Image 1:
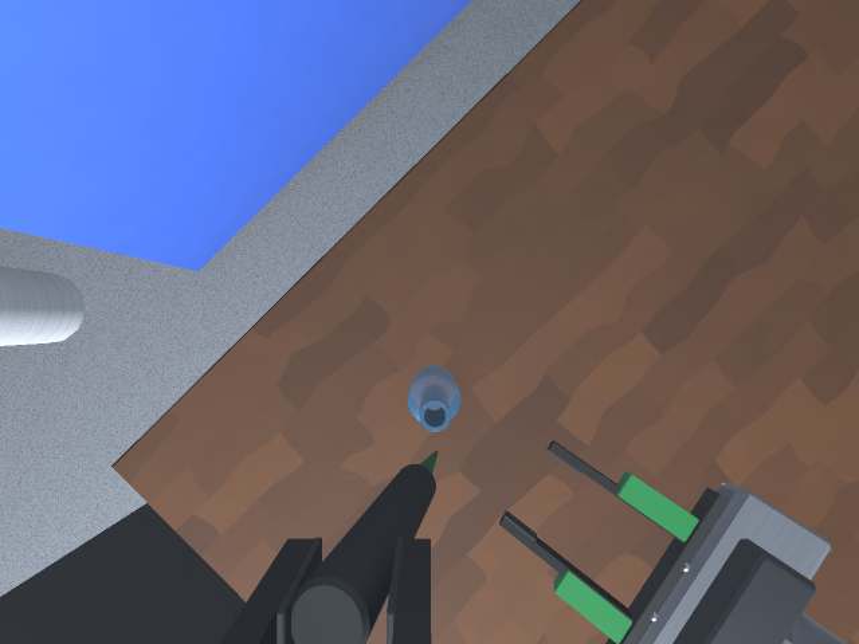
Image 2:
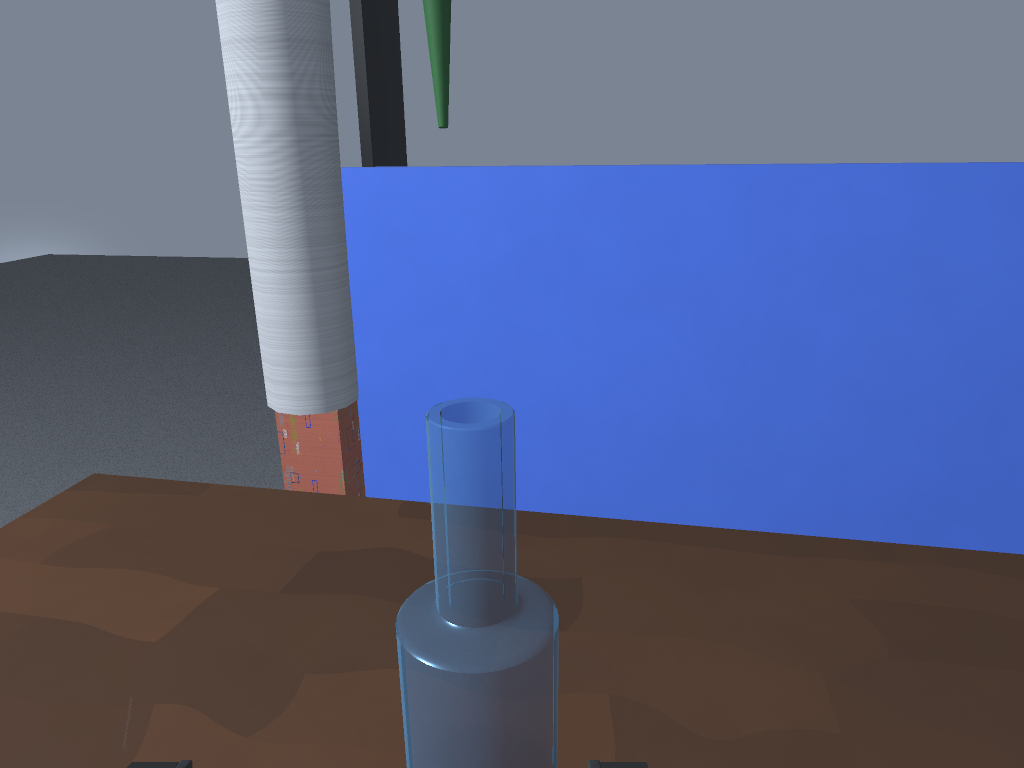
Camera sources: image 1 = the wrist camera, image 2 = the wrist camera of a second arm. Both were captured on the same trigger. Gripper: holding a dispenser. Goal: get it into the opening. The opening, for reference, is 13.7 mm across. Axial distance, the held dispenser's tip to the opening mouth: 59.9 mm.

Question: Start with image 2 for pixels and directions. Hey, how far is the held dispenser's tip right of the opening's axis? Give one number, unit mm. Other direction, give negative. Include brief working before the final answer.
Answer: Tip at x=443, y=127, opening at x=470, y=412
Gap along the axis ≈ 59.9 mm
Pushed straight in, it lands at x=455, y=415
Its miss has a component of 15.1 px left
Scale that way ≈ 4.52 px/mm
Offset = 15.1 / 4.52 = 3.3 mm
Answer: -3.3
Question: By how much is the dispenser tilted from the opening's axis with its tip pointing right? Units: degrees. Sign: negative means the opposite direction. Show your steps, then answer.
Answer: Tip at x=443, y=127
20 mm back along its center line: x=437, y=18
If it were straight, that would be at x=438, y=12
The difference has a component of 1.2 px left
At about 5.35 px/mm, that's 1.2 / 5.35 = 0.2 mm
Its rear end leans asin(0.2 / 20) = 1° that way, so its tip points right
Answer: 1
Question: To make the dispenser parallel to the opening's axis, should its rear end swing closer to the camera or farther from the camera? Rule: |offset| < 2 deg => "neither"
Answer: closer
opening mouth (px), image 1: x=435, y=416
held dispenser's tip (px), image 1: x=436, y=452
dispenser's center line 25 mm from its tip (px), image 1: x=427, y=466
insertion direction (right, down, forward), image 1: [0.00, 0.00, 1.00]
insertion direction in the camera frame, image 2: [0.01, 0.95, 0.32]
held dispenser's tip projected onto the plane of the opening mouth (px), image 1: x=434, y=422
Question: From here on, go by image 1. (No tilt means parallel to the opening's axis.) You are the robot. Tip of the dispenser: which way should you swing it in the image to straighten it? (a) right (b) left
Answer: b
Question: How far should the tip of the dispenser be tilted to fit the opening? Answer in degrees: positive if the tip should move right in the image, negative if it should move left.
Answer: -9°
